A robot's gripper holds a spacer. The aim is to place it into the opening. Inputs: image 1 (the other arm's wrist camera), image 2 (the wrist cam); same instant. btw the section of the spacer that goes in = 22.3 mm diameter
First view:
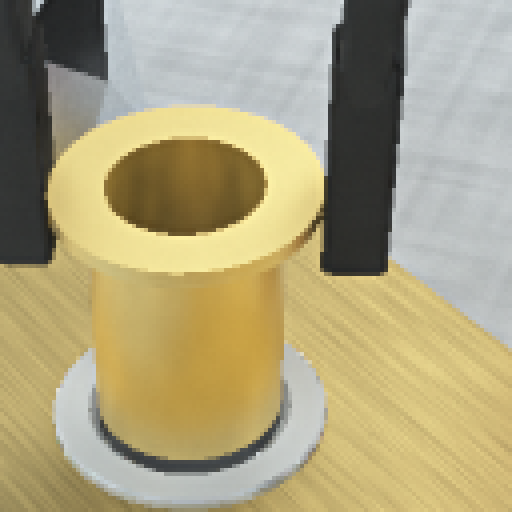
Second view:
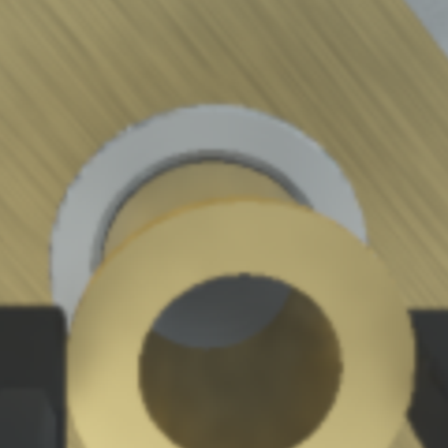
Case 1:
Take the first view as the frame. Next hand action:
It's lined up and straight, so push it straight in.
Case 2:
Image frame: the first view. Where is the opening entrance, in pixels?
x=189, y=403
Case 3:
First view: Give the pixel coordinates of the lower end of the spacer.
x=189, y=395
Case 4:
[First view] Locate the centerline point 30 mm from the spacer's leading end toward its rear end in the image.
x=185, y=191
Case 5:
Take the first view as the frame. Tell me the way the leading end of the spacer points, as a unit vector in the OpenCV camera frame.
[0.07, 0.67, 0.74]
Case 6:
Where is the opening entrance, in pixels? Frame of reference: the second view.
x=208, y=265
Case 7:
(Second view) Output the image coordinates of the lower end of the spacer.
x=209, y=267
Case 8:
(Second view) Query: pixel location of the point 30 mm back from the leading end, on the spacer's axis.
x=238, y=367
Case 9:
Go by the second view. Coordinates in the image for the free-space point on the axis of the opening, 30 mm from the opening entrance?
x=238, y=364
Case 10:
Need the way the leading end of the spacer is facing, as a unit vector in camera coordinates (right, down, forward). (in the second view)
[0.01, -0.34, 0.94]
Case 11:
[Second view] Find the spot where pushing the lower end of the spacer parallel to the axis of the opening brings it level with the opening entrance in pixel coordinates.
x=208, y=264
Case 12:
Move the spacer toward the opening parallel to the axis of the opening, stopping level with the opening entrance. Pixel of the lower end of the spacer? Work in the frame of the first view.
x=189, y=403
